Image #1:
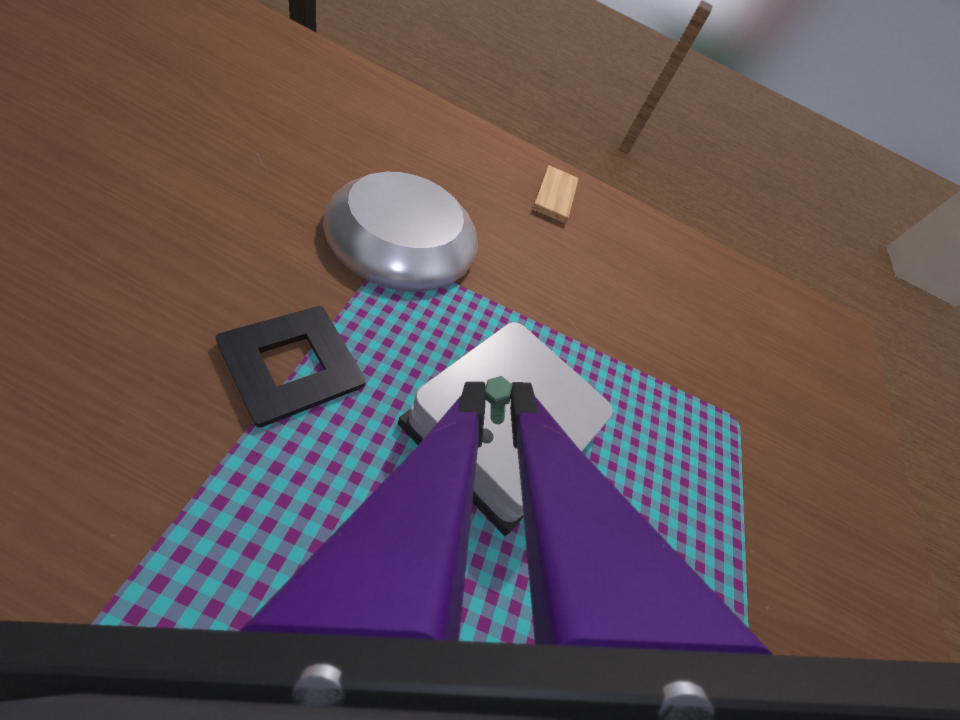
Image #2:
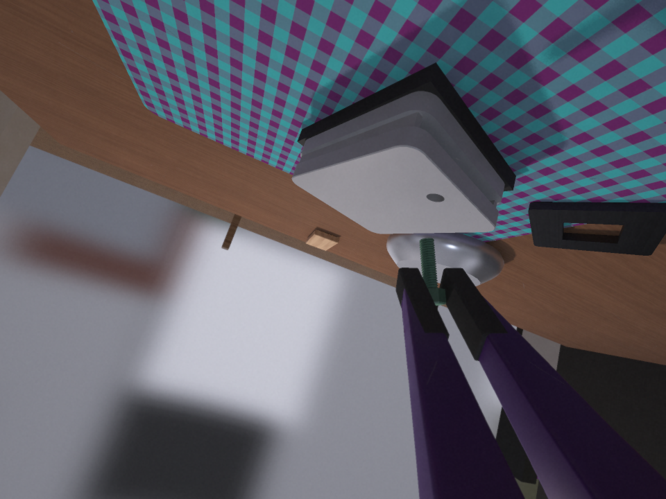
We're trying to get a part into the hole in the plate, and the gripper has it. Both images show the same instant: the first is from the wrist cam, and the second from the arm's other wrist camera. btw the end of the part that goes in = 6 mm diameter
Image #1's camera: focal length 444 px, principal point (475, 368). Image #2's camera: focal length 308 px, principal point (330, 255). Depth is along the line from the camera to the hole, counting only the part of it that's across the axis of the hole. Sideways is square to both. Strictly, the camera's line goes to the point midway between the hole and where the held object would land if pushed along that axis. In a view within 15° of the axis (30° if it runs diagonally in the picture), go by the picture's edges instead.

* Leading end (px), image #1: (497, 418)
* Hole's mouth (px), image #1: (485, 435)
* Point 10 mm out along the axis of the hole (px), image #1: (492, 426)
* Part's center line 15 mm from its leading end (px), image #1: (498, 401)
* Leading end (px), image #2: (426, 240)
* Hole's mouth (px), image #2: (435, 197)
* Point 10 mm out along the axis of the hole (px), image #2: (429, 219)
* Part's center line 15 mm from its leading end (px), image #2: (429, 276)
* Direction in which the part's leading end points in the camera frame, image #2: [0.00, -0.96, 0.26]
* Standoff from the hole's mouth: 19.5 mm
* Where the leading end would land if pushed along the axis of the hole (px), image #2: (437, 197)
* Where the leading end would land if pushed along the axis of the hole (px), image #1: (484, 438)
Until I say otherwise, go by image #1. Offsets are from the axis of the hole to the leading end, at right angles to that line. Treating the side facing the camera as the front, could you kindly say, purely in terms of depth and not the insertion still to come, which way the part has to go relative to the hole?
Toward the back
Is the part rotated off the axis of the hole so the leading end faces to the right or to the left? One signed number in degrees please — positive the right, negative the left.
+13
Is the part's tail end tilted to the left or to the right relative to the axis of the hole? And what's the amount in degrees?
13° left
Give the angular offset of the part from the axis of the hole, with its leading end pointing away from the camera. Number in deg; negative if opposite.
+12
